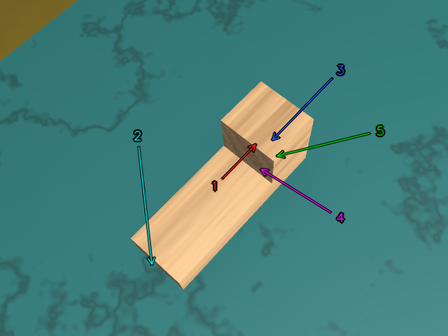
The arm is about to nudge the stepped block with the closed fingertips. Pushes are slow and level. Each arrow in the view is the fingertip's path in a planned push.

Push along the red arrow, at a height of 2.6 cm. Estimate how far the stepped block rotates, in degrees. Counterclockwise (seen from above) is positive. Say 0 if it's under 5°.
0
